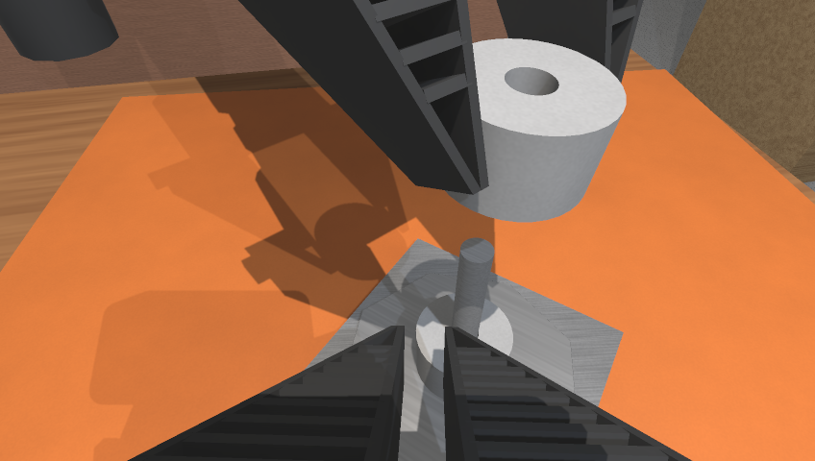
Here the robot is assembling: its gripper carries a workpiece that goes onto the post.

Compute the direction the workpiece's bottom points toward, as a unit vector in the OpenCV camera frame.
[-0.05, 0.65, 0.76]
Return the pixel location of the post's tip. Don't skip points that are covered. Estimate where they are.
(477, 250)
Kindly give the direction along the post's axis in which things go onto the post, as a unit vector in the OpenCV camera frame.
[0.00, 0.68, 0.73]
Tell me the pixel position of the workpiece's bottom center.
(508, 166)
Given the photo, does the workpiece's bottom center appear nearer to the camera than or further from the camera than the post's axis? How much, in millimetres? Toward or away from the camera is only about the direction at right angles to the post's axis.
2.4 mm nearer
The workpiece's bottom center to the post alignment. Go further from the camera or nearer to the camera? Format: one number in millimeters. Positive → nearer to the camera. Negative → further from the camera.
-2.4
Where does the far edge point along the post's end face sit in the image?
(479, 238)
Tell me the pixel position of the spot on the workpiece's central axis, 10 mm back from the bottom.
(519, 124)
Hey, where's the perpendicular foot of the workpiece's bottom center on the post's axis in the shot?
(492, 157)
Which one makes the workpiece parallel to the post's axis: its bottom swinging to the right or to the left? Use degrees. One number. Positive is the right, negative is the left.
+3.2
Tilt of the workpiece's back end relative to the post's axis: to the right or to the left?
right
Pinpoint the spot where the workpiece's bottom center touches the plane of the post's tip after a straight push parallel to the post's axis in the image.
(490, 259)
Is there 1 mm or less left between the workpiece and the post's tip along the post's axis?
no
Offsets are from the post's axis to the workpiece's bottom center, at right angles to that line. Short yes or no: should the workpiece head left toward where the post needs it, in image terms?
Yes
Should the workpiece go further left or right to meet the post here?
left
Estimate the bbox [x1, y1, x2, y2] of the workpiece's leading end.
[432, 121, 586, 223]
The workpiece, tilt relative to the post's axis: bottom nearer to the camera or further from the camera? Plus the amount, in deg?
1.9° further
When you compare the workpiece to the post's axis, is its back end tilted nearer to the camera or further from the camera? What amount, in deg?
1.9° nearer
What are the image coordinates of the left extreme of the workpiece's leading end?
(433, 152)
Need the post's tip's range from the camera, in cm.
11.1 cm
